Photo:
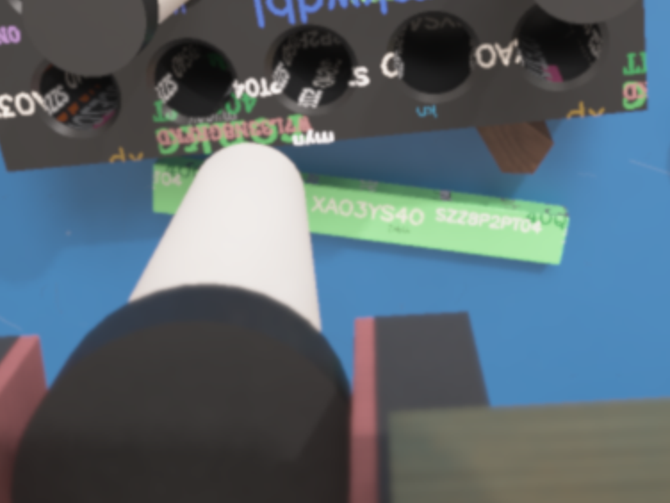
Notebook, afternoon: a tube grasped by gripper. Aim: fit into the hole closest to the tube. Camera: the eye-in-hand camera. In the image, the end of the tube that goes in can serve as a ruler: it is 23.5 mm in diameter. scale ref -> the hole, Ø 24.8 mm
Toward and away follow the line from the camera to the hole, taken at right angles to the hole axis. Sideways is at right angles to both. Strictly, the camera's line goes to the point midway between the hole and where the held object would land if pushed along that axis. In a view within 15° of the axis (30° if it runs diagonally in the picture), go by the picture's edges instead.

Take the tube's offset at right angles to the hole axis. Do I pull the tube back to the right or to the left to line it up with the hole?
right
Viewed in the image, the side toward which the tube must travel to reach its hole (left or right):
Right
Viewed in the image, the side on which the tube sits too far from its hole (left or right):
Left
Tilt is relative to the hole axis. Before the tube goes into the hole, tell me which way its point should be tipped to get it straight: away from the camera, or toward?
Toward
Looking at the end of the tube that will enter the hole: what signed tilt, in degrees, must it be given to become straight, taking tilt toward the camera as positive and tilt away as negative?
17°
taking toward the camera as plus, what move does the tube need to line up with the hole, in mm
+1.8 mm
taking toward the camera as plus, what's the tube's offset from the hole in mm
-1.8 mm
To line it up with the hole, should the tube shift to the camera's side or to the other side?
the camera's side
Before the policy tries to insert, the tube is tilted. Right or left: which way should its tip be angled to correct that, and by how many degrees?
Right, 3 degrees
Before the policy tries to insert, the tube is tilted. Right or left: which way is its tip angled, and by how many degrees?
Left, 3 degrees
